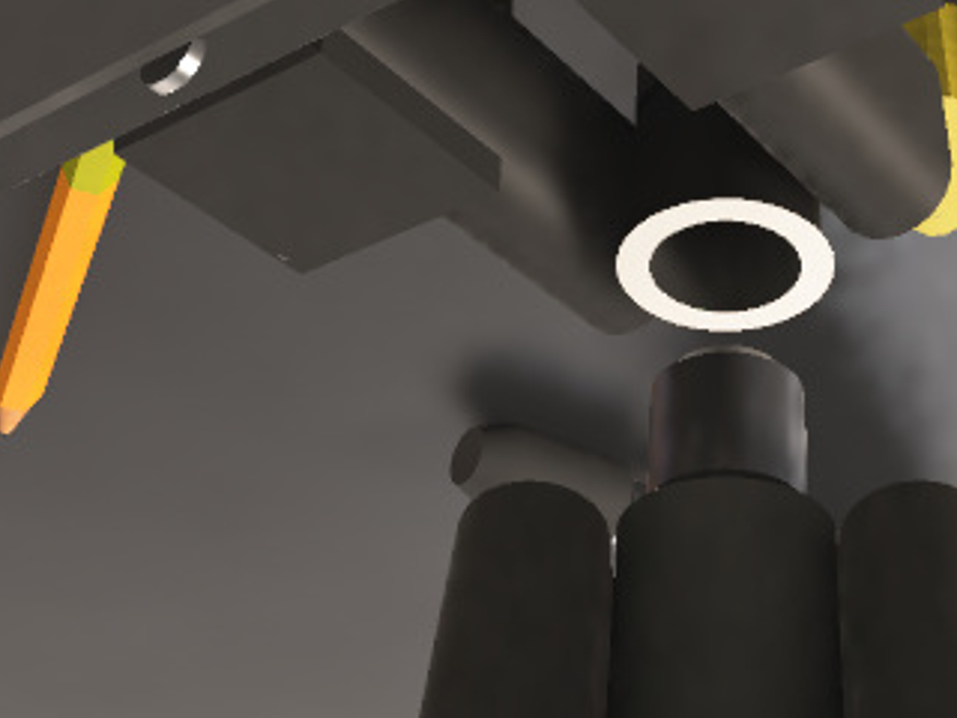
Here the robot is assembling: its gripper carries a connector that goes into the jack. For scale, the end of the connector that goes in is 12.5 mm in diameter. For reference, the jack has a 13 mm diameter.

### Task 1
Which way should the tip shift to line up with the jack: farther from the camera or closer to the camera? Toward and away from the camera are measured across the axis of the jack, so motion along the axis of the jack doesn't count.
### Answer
Closer
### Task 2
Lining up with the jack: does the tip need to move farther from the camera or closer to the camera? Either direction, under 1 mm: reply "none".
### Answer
Closer
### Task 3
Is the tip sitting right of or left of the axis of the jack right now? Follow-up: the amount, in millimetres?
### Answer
Right, 0.1 mm
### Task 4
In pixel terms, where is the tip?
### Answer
(727, 375)
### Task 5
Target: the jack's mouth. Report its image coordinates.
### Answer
(725, 267)
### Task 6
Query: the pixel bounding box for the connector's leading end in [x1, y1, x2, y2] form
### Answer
[674, 345, 780, 404]
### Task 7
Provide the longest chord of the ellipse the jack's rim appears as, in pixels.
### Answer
152 px
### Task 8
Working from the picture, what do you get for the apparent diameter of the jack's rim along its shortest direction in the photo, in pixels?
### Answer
92 px
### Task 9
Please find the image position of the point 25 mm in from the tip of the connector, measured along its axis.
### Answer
(725, 675)
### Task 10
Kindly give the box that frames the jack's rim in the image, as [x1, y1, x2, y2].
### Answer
[649, 219, 801, 312]
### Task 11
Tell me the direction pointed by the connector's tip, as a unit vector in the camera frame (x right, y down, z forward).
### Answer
[0.01, -0.71, 0.70]
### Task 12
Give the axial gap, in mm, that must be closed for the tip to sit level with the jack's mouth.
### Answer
9.5 mm
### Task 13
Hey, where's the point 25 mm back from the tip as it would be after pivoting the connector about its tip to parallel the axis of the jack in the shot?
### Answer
(728, 675)
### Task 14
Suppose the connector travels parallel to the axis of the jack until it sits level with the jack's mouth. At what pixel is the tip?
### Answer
(726, 281)
